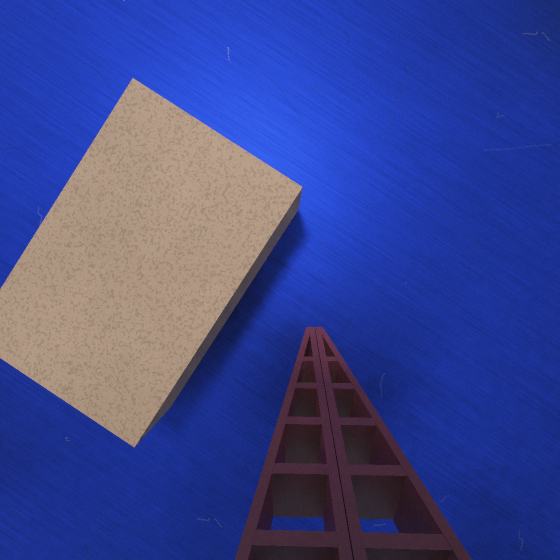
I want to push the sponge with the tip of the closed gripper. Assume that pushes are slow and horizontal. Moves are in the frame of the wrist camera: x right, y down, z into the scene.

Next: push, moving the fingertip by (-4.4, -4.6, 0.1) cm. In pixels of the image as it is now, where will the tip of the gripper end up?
(191, 214)

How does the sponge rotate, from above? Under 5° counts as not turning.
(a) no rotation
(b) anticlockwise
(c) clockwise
b
